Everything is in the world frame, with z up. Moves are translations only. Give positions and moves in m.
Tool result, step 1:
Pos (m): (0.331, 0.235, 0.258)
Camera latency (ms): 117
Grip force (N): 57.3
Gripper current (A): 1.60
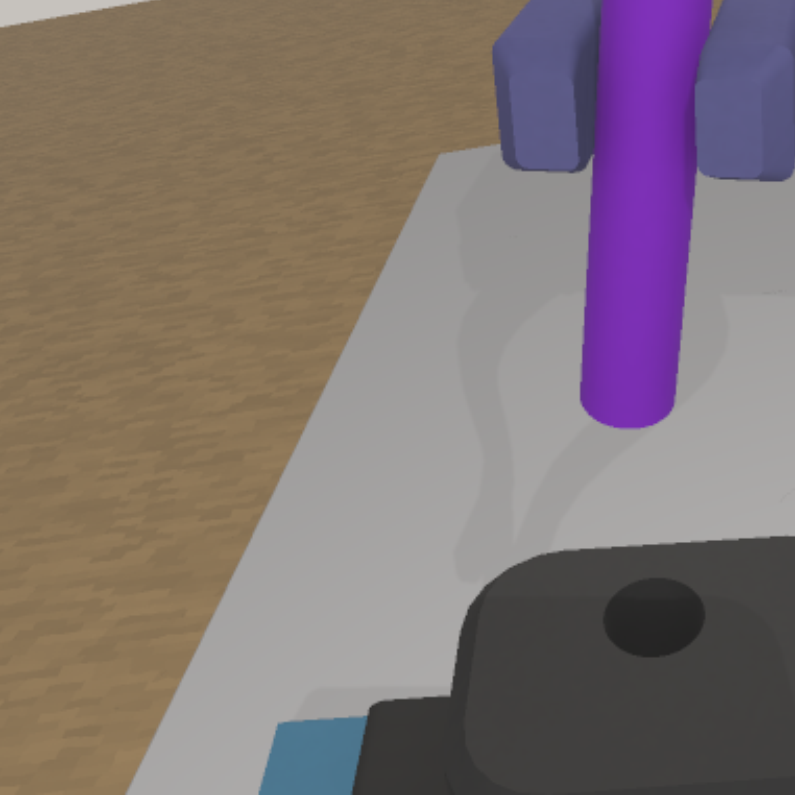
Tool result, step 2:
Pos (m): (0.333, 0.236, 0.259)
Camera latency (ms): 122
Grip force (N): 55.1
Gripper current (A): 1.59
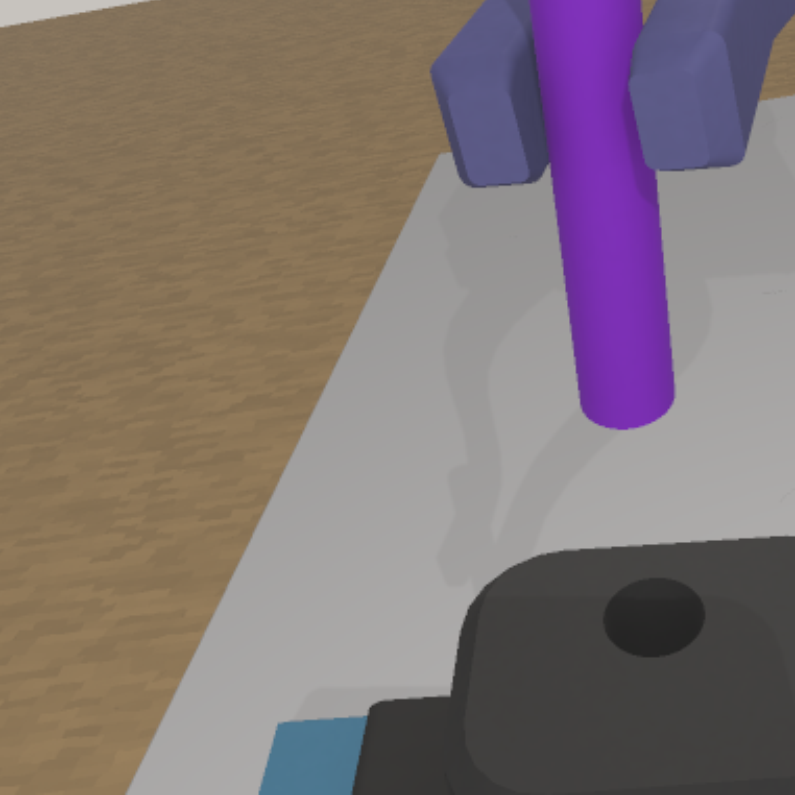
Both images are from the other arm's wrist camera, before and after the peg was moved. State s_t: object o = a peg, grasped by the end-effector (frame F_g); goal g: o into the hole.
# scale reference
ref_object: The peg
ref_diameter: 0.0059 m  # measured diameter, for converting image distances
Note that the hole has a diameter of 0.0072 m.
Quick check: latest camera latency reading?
122 ms
